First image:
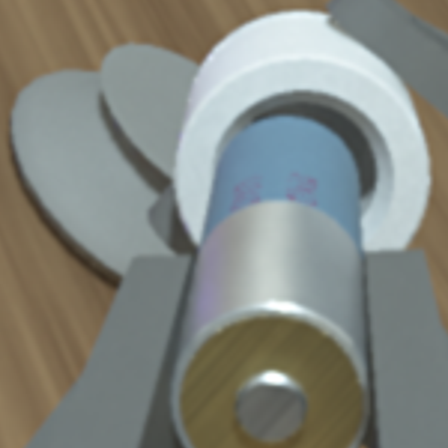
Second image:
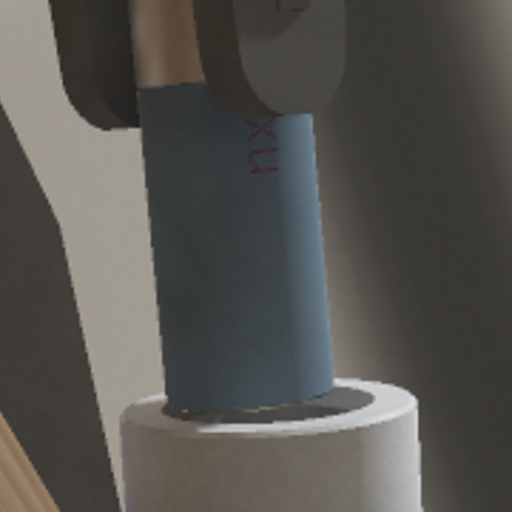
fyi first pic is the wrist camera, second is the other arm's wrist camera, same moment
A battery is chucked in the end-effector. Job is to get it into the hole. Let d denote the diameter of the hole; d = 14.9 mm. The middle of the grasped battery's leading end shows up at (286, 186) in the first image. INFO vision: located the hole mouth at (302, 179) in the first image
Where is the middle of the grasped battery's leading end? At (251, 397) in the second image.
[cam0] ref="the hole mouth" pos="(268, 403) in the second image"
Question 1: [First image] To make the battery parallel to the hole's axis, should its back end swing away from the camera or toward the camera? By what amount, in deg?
1° toward
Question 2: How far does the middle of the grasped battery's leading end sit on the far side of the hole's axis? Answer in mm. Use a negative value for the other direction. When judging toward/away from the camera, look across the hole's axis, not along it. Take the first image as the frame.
0.5
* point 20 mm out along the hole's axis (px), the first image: (305, 243)
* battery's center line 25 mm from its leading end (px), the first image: (279, 276)
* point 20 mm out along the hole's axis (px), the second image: (255, 165)
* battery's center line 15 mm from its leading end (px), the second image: (235, 221)
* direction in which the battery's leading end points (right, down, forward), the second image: [0.09, 0.99, 0.10]
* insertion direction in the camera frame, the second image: [0.05, 0.99, 0.11]
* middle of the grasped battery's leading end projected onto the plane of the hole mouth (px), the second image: (251, 402)
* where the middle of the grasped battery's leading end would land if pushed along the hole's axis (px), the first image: (286, 185)
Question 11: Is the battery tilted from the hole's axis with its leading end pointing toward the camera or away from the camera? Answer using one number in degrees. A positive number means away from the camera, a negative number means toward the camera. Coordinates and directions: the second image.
0
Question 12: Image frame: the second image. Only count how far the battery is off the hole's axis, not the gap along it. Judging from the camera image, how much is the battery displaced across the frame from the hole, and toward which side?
1.4 mm toward the left
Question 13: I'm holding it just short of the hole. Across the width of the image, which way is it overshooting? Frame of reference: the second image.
To the left.
